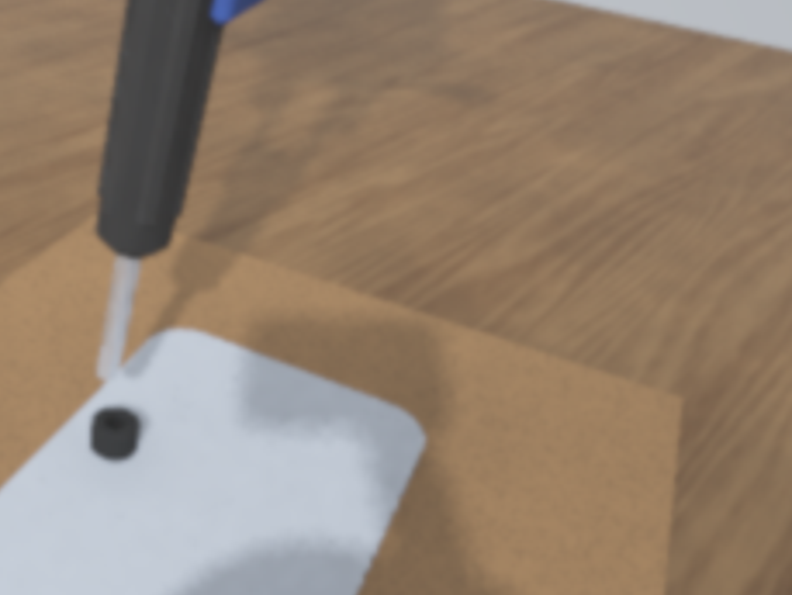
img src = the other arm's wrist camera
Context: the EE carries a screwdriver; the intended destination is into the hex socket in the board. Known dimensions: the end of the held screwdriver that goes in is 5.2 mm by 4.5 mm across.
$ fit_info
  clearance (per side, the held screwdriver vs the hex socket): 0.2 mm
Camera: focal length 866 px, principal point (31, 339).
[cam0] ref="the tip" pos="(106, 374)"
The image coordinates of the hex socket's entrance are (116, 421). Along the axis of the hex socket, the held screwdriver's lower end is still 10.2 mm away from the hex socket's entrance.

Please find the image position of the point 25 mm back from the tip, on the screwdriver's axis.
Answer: (123, 284)
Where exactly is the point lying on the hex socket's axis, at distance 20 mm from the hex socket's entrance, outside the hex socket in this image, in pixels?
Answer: (124, 351)
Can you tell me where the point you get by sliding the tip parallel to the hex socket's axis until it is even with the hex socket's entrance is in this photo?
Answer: (103, 409)
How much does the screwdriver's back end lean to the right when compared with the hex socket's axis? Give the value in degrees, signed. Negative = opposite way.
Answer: 4
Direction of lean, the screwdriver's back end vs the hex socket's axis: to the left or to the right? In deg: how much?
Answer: 4° right
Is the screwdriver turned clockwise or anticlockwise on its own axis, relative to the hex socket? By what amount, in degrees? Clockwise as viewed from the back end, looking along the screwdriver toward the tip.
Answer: Can't tell exactly from this view: probably between 33° clockwise and 22° anticlockwise. I'd look again from closer, or from another side.
